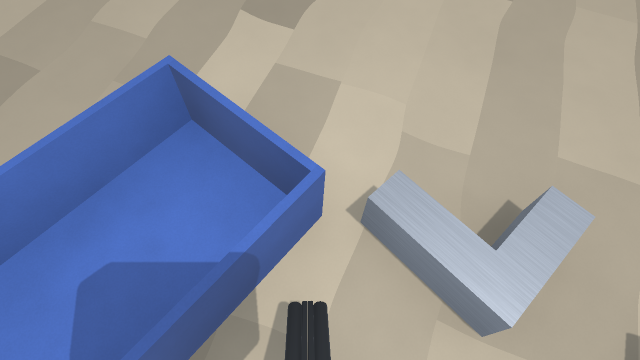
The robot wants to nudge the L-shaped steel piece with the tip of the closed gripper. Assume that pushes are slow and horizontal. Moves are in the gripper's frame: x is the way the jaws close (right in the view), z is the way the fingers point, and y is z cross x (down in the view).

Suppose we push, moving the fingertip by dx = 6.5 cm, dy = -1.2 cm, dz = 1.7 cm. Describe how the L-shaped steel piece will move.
It slides along with almost no turn.

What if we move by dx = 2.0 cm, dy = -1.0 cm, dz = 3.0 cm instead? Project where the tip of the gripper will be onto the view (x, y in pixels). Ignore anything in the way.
(350, 250)

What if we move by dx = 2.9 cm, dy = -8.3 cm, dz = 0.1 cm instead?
(399, 110)

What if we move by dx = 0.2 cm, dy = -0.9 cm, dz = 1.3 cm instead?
(312, 278)

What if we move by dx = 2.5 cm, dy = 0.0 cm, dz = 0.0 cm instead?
(370, 315)
